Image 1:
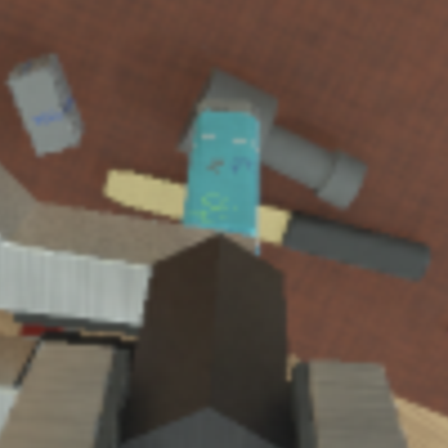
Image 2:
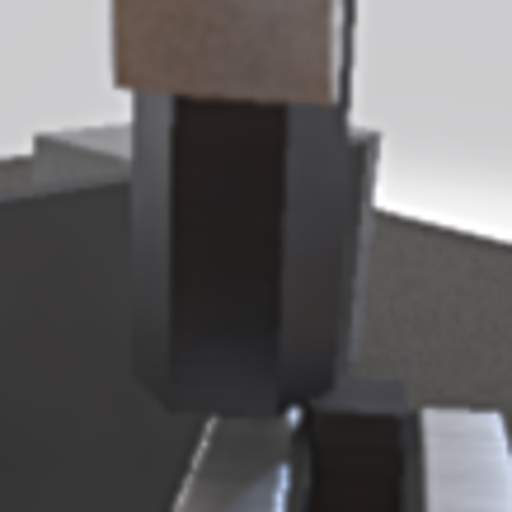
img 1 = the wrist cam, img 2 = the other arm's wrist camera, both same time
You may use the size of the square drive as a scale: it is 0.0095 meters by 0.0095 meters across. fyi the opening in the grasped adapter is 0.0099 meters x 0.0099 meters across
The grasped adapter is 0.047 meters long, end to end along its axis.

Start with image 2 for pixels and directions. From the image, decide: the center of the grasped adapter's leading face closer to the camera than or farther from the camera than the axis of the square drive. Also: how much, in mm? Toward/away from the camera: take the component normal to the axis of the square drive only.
farther, 0.9 mm
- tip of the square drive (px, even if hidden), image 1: (209, 384)
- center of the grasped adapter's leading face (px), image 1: (215, 302)
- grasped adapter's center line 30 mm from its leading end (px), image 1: (208, 410)
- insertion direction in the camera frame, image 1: [0.02, -0.46, 0.89]
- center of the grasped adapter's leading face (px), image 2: (233, 384)
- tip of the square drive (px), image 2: (361, 394)
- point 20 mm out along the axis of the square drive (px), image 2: (373, 204)
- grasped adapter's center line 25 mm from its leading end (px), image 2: (239, 141)
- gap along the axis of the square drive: 0.2 mm
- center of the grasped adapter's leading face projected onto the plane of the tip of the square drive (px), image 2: (233, 386)
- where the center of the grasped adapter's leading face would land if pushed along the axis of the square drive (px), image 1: (215, 301)
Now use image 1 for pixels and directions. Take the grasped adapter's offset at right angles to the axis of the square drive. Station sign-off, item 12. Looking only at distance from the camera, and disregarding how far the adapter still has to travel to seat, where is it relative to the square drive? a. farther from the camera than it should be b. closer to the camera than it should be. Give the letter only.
b
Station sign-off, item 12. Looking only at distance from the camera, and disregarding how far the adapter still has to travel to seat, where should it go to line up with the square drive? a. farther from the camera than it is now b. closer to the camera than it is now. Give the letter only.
a
